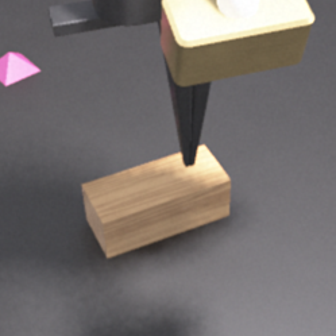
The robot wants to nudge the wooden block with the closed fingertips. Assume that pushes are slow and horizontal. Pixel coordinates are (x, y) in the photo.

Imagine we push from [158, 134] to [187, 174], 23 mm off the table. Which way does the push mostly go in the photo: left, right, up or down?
down

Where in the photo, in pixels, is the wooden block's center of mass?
[156, 200]

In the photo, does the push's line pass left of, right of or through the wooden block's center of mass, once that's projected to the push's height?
Right of it

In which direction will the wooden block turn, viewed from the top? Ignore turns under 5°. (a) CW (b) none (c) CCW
a
